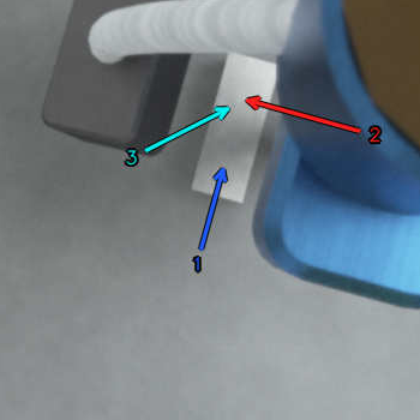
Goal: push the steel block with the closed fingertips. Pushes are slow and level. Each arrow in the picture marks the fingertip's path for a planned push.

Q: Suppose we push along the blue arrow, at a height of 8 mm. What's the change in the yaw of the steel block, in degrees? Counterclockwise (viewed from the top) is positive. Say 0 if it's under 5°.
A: 0
